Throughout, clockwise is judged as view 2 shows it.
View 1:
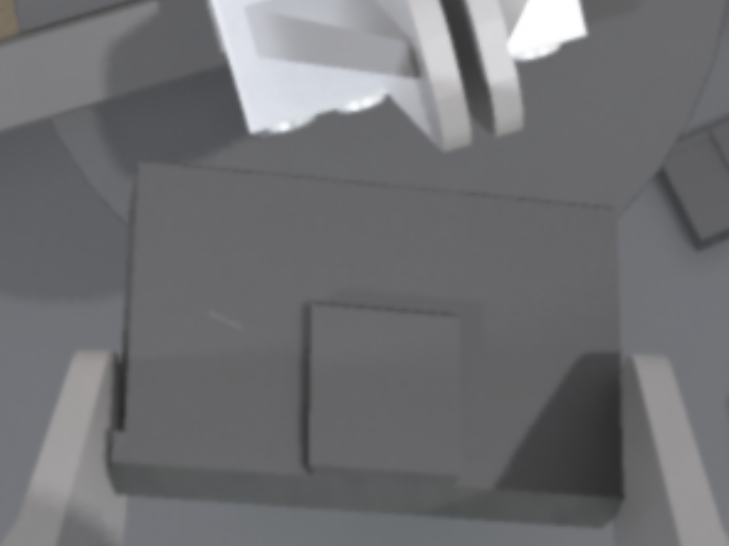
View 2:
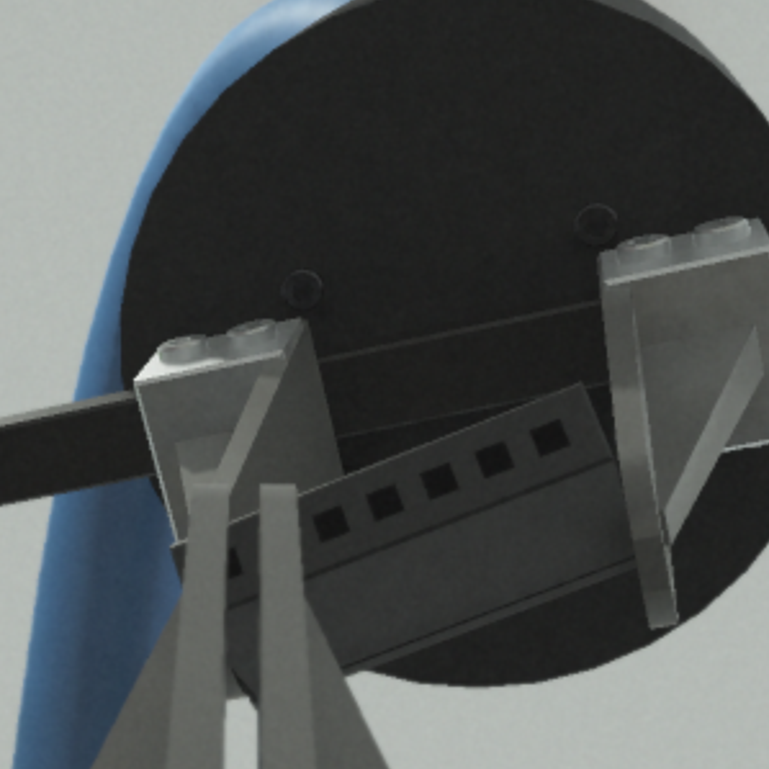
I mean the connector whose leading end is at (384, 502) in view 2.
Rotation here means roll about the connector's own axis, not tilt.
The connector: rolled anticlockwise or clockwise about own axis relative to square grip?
anticlockwise

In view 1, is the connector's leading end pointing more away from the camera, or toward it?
away

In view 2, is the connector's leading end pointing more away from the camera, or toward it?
toward

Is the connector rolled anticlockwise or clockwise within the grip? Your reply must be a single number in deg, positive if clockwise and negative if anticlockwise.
-12
